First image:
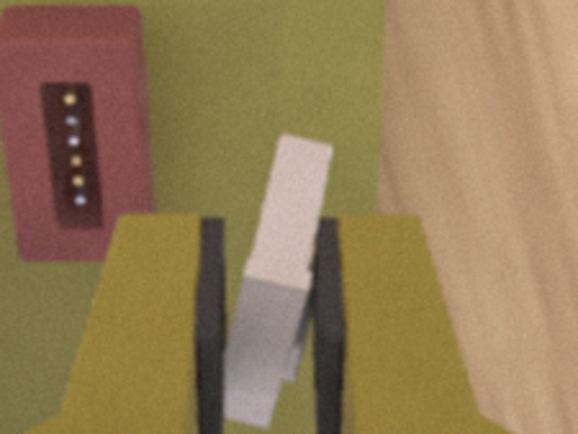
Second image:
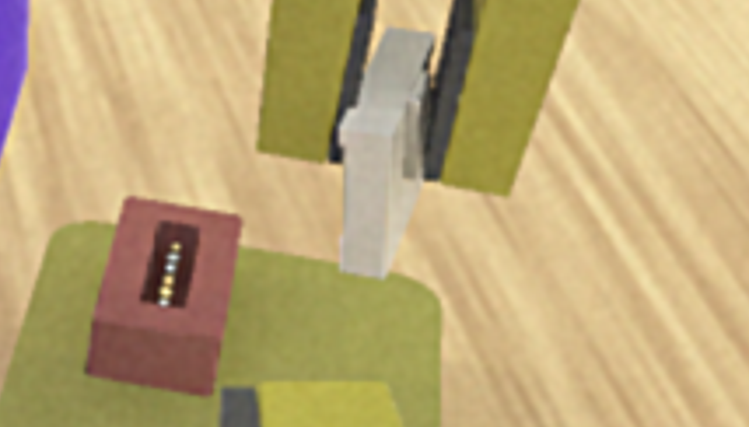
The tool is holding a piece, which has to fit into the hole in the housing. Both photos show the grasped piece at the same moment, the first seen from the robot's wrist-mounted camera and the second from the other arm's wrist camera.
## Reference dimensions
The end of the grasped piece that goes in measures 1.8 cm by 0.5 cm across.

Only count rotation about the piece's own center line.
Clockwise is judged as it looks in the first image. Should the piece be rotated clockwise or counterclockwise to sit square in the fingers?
Counterclockwise
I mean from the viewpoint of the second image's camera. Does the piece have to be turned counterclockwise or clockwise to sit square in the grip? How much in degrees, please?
Counterclockwise, 10 degrees
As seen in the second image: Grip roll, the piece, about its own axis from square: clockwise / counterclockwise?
Clockwise
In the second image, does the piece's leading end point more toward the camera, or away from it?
Away
